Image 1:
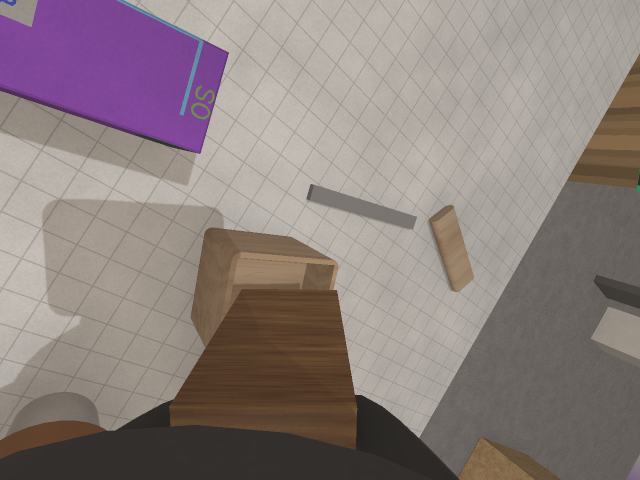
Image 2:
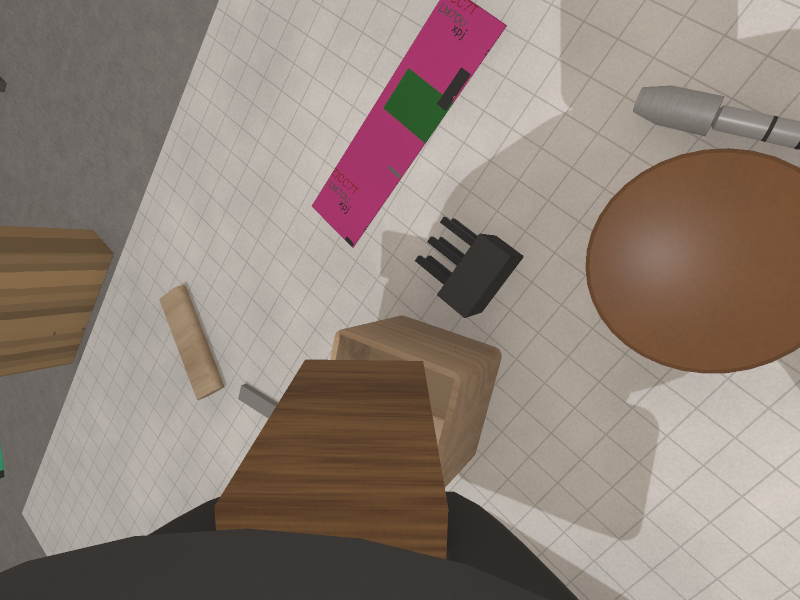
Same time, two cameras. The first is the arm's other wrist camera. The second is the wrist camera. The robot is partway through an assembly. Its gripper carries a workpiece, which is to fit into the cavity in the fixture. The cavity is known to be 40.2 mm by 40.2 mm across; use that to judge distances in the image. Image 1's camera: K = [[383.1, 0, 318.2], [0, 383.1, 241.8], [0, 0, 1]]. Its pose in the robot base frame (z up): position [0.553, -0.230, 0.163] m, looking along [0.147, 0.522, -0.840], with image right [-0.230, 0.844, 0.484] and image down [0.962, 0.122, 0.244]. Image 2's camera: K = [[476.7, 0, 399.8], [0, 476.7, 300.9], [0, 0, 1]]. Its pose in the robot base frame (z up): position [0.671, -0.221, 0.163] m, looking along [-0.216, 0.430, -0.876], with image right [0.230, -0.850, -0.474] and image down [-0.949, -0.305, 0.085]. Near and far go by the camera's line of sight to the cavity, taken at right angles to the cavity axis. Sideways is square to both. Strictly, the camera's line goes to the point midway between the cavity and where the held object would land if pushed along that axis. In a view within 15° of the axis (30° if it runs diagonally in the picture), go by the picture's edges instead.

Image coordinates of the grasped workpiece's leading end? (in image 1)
(289, 333)

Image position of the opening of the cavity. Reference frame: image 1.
(279, 312)

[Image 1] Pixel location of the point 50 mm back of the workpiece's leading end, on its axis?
(274, 426)

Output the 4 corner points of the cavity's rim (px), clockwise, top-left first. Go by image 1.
(237, 257), (334, 265), (313, 357), (218, 364)

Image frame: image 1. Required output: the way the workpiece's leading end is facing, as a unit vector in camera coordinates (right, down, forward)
[-0.01, -0.19, 0.98]

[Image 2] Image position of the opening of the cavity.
(380, 416)

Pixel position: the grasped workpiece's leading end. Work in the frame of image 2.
(364, 415)

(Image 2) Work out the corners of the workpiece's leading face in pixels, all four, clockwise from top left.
(305, 359), (423, 360), (420, 468), (307, 467)

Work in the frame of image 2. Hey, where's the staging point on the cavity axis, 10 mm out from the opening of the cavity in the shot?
(363, 426)

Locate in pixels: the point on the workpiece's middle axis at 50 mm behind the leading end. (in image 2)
(345, 530)

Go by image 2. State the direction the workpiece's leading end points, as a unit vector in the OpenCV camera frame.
[-0.01, -0.19, 0.98]

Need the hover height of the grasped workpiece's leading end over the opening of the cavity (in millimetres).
10.6 mm

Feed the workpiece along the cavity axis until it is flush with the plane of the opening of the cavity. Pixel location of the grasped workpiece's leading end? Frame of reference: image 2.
(382, 405)

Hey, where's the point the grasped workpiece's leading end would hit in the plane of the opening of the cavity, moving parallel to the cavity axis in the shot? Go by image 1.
(277, 321)

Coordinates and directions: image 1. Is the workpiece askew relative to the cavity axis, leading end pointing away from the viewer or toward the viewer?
away

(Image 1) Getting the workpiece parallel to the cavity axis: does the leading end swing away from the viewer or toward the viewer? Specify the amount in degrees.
toward, 22°

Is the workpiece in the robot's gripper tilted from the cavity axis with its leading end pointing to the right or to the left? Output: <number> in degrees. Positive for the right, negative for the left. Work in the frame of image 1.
+19

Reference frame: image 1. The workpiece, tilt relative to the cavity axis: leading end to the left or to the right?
right

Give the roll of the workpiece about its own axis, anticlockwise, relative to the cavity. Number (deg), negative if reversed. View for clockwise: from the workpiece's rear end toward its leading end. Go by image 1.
+11

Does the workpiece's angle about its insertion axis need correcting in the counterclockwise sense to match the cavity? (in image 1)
No.

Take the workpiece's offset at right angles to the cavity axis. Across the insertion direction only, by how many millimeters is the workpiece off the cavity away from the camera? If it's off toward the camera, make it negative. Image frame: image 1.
+2.4 mm

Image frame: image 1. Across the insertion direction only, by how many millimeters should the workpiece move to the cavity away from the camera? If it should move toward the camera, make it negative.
-2.4 mm

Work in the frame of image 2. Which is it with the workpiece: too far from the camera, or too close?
Too close to the camera, 2.6 mm.

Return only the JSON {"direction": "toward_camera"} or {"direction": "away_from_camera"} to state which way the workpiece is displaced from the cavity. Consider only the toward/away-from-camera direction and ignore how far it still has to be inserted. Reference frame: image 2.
{"direction": "toward_camera"}
